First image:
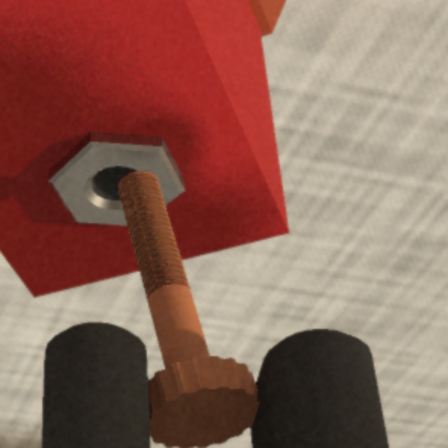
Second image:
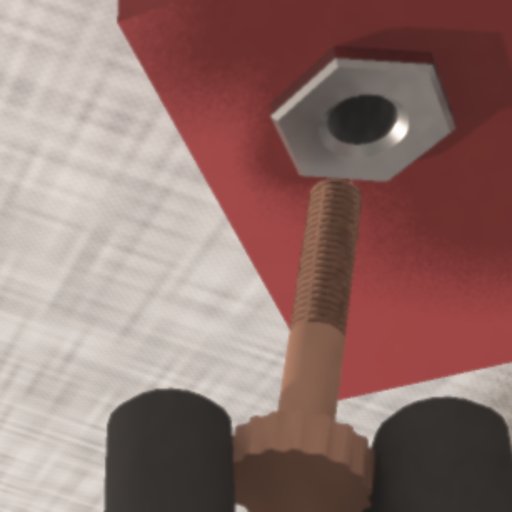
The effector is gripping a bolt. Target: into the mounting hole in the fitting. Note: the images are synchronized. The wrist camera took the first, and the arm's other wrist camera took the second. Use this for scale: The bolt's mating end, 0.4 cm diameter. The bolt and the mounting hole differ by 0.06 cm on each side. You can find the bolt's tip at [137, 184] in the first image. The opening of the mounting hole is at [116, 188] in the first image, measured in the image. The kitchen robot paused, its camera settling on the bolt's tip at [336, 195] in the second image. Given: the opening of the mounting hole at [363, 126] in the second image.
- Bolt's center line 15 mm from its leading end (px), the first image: [171, 305]
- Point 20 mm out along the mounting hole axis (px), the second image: [390, 334]
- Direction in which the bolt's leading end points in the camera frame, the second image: [0.26, -0.79, 0.56]
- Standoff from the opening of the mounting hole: 3 mm
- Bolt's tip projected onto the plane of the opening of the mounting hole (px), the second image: [332, 165]
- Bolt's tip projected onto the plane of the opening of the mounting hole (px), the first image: [136, 160]
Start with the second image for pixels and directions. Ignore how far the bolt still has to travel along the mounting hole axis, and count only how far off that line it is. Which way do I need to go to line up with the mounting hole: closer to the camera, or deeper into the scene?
Closer to the camera.
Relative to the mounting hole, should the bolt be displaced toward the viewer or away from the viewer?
Toward the viewer
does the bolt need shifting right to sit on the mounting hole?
yes
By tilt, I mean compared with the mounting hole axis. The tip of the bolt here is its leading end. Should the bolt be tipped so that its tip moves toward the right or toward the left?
Its tip should move toward the left.
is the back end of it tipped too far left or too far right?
left
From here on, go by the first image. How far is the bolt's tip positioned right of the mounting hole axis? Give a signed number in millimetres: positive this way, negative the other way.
2
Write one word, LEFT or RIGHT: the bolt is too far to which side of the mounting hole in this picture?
RIGHT
